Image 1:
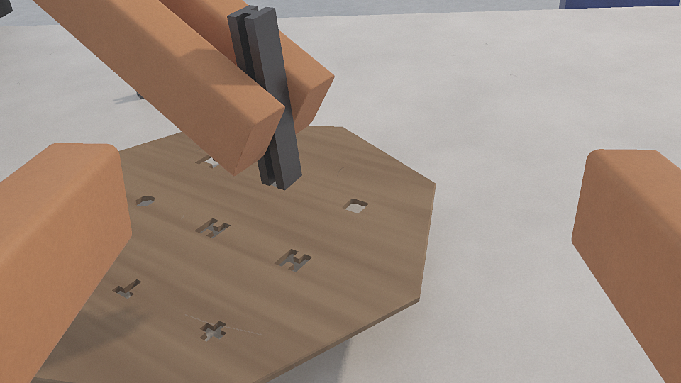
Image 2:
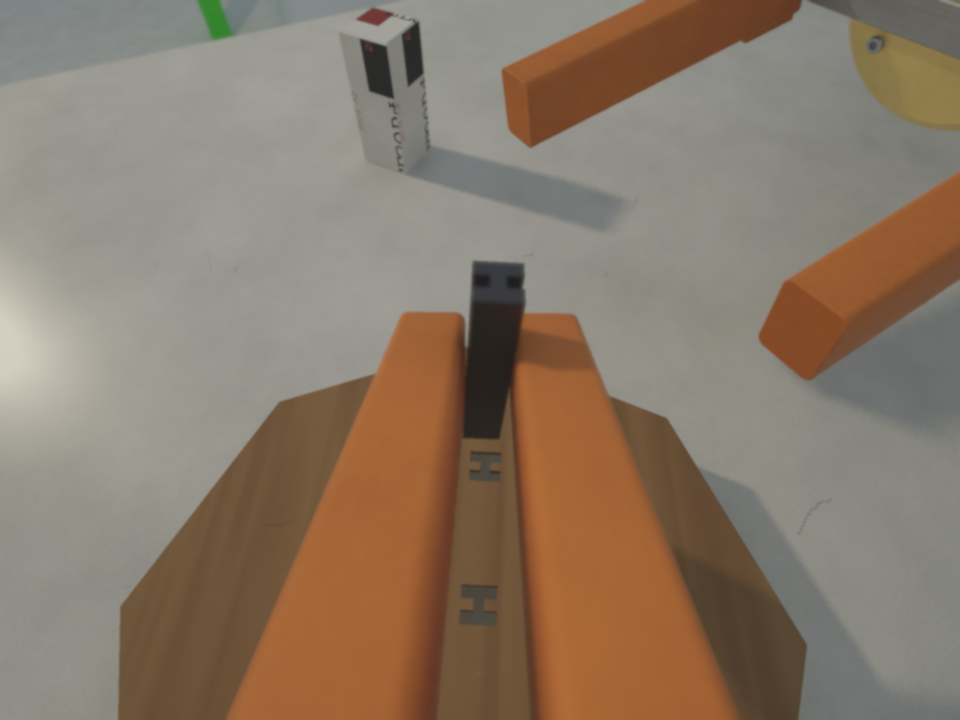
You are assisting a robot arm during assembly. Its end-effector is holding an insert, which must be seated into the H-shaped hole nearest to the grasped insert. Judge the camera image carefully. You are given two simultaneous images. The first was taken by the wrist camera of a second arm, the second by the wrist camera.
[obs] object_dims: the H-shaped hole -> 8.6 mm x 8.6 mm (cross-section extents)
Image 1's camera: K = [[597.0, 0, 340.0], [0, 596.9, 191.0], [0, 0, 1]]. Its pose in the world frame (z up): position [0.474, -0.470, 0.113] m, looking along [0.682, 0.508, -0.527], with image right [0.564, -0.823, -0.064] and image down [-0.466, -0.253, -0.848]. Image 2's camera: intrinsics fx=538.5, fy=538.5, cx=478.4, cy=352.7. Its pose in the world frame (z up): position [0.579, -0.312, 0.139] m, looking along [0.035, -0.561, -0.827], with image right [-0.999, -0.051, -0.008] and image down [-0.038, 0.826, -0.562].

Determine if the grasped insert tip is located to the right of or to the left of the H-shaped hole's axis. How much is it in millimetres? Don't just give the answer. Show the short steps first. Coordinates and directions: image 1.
Tip at (282,179), H-shaped hole at (293,260)
Gap along the axis ≈ 28.4 mm
Pushed straight in, it lands at (292,257)
Its miss has a component of 0.4 px to the left
Scale that way ≈ 3.23 px/mm
Offset = 0.4 / 3.23 = 0.1 mm
Answer: 0.1 mm left
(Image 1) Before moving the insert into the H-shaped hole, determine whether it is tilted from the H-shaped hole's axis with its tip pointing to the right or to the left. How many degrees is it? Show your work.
Tip at (282,179)
30 mm back along its center line: (264,83)
If it were straight, that would be at (268,80)
The difference has a component of 4.8 px to the left
At about 3.87 px/mm, that's 4.8 / 3.87 = 1.2 mm
Its rear end leans asin(1.2 / 30) = 2° that way, so its tip points to the right
Answer: 2° right
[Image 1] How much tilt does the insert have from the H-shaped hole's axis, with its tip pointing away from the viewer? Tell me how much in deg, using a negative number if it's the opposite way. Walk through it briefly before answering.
Tip at (282,179)
30 mm back along its center line: (264,83)
If it were straight, that would be at (268,80)
The difference has a component of 1.7 px toward the viewer
At about 1.39 px/mm, that's 1.7 / 1.39 = 1.2 mm
Its rear end leans asin(1.2 / 30) = 2° that way, so its tip points away from the viewer
Answer: 2
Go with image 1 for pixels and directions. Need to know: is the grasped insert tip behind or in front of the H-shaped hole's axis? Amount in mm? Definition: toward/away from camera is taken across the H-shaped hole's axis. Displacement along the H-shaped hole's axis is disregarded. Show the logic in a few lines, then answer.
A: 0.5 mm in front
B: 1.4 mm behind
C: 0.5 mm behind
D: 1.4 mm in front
Image 1: tip at (282,179), H-shaped hole at (293,260)
Image 2: tip at (481,422), H-shaped hole at (485,466)
Let g be the gap along the axis, d the offset away from image 1's camera, and s the offset to the right in image 1
s ≈ -0.1 mm
In image 1 it looks 23.3 mm out along the axis: 0.79 g + 0.61 d = 23.3
In image 2 it looks 9.9 mm out along the axis: 0.38 g - 0.6 d + 0.7 s = 9.9
Solving: g = 28.4 mm, d = 1.4 mm
Answer: B
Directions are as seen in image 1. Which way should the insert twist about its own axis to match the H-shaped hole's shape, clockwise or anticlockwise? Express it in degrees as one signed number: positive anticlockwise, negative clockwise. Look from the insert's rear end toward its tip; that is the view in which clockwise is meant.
-2
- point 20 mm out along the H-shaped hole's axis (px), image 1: (286,206)
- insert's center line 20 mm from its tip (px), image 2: (486,377)
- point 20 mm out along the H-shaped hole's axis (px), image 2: (485,434)
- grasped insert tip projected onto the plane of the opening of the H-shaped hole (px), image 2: (481,469)
